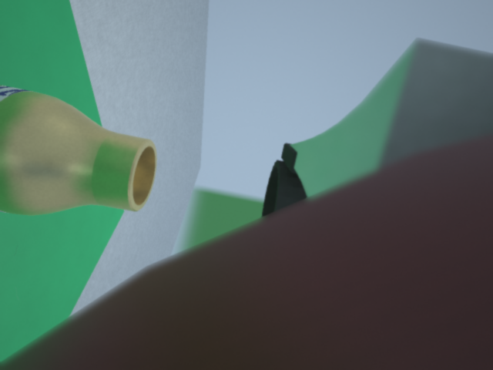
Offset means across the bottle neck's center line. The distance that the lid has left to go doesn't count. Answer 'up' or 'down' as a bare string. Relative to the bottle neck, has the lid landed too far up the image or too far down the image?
down

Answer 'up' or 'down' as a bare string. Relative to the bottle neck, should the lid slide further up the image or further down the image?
up

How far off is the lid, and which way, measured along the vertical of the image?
2.4 mm toward the bottom

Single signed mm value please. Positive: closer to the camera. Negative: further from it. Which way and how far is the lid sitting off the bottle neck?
5.0
